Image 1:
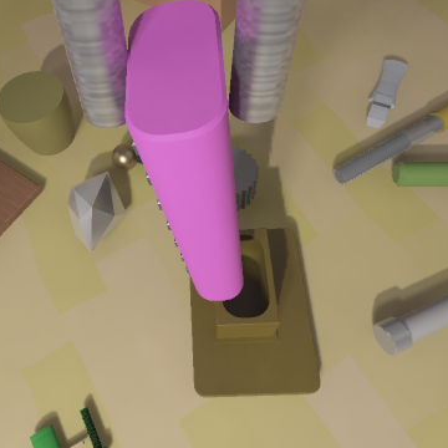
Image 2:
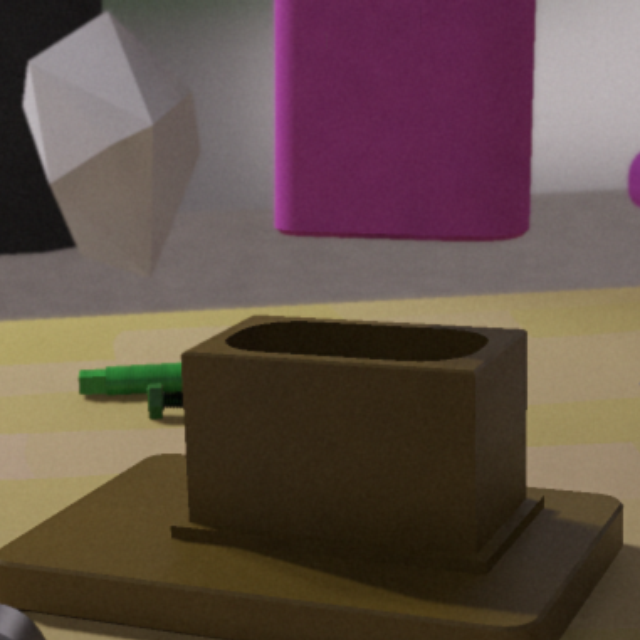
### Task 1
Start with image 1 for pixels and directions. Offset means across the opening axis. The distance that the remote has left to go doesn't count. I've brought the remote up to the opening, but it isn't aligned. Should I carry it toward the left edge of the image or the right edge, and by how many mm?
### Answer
The right edge, 11 mm
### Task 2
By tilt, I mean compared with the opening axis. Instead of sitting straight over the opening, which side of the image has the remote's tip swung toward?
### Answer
Right
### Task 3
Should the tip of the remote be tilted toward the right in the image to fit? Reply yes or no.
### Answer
no
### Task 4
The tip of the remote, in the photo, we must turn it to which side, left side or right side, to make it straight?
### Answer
left
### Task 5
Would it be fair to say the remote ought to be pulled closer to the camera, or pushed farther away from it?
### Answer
pulled
